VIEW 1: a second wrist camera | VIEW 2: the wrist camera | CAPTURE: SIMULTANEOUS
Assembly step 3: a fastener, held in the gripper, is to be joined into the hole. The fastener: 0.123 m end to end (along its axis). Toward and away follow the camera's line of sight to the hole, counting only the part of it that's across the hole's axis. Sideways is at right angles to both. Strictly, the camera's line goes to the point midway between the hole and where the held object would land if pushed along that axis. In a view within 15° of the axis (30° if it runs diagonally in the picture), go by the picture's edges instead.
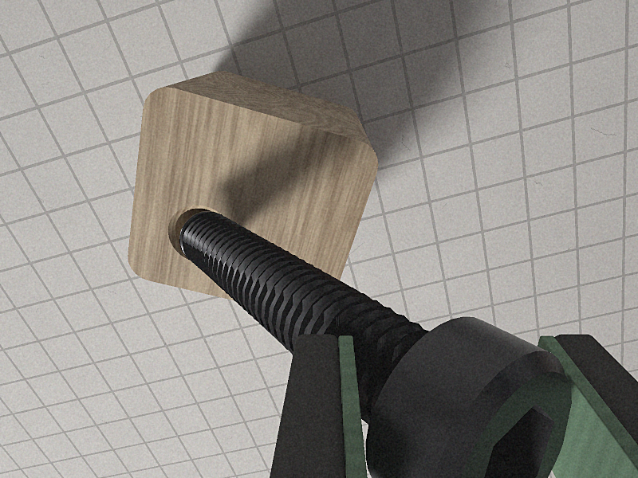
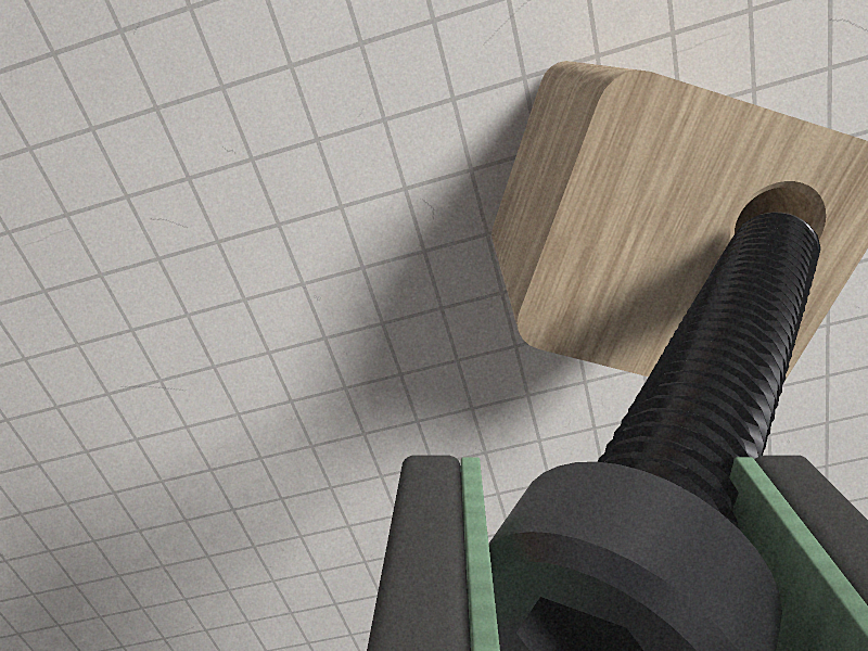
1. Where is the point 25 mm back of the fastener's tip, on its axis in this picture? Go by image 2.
(756, 288)
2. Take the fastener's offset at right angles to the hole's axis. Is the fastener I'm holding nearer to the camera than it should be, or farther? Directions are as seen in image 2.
It's nearer than it should be.
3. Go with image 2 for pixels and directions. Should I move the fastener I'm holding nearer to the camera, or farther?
I should move it farther.
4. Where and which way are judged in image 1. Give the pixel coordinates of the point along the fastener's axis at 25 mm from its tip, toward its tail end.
(233, 256)
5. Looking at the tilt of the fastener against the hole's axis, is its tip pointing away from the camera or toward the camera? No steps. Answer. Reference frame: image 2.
Away
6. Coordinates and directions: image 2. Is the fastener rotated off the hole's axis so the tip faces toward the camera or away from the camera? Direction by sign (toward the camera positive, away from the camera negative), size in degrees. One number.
-29
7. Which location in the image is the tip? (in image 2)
(774, 248)
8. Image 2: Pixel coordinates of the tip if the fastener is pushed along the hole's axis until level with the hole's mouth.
(758, 238)
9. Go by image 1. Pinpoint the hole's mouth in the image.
(200, 235)
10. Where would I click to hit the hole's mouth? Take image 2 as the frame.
(777, 228)
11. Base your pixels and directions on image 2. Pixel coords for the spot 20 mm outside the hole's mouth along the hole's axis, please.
(823, 252)
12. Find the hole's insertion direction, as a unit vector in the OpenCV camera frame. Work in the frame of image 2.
[0.00, -0.43, 0.90]
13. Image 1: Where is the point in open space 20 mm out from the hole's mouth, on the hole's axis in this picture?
(185, 259)
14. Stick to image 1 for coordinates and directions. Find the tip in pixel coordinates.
(205, 236)
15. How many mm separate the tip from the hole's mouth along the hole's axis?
7.9 mm
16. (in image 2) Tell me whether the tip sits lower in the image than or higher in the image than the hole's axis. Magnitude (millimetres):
4.6 mm lower
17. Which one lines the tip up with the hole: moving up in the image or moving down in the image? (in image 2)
Up
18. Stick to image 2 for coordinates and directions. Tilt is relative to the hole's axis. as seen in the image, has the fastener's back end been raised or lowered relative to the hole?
it's been lowered.
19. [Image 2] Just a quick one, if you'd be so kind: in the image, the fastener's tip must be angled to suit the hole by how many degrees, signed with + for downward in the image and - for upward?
+20°
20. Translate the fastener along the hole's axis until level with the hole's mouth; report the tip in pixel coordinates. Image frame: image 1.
(210, 227)
